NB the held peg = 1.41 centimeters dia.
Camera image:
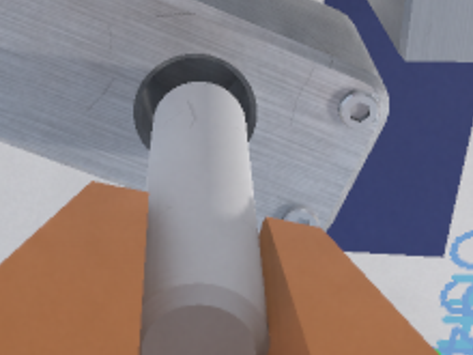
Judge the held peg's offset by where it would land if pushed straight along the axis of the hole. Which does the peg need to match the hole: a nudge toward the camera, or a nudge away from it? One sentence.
It needs a nudge toward the camera.
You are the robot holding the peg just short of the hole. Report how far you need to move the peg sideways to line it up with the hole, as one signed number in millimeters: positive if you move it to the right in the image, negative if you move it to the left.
-1 mm
